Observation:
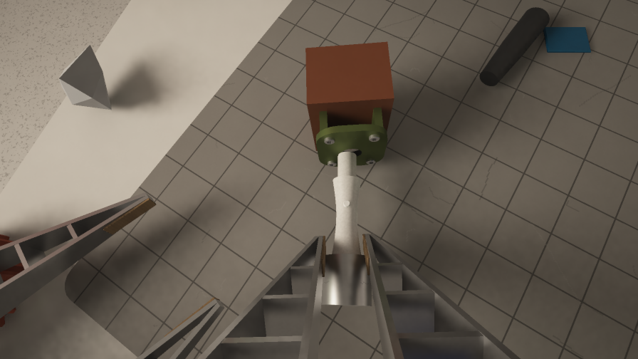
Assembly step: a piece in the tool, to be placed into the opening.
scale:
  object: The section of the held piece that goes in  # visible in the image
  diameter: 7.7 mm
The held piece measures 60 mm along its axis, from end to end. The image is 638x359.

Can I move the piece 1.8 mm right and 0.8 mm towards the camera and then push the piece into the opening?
Not yet. Swing the piece's tail end 4 deg right, pivoting on its leading end. Then make that move, and slide it straight in.
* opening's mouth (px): [351, 153]
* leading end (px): [347, 155]
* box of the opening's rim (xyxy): [341, 148, 361, 157]
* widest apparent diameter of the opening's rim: 21 px
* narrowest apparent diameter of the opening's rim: 8 px
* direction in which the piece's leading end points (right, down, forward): [0.03, -0.94, 0.34]
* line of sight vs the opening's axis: 66 deg
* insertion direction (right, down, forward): [-0.03, -0.94, 0.34]
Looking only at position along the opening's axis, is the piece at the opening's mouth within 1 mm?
yes
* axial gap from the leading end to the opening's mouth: 0.4 mm
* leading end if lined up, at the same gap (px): [351, 154]
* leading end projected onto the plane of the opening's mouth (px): [347, 154]
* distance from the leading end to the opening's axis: 2.0 mm
